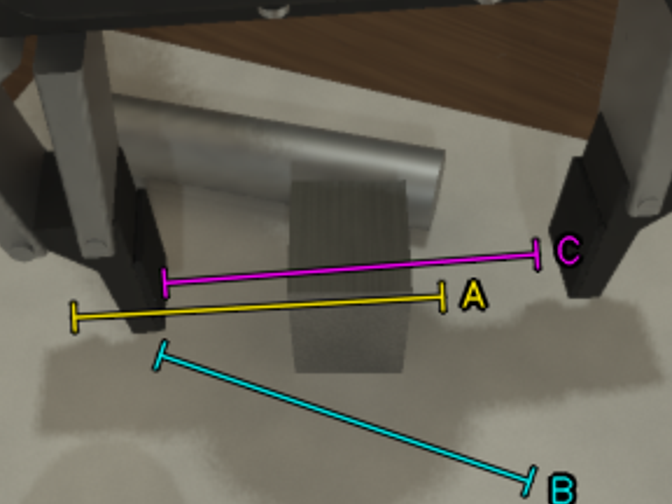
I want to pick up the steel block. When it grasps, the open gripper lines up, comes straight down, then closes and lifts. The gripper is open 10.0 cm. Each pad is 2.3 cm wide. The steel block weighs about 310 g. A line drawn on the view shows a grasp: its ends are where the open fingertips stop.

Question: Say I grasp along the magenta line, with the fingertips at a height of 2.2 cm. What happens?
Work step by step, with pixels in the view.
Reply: Open fingertips: (164, 283) and (536, 254)
Way in: clear.
The fingers overlap it by 1.4 cm from their tips.
Width at the pads: 3.1 cm
Once gripped, the pads press on it head-on.
Weight: about 310 g
Center of mass: (348, 280), 0.0 cm horizontally from the middle of where it's gripped
The pads can hold that.
Answer: It's held firmly, and lifts cleanly.
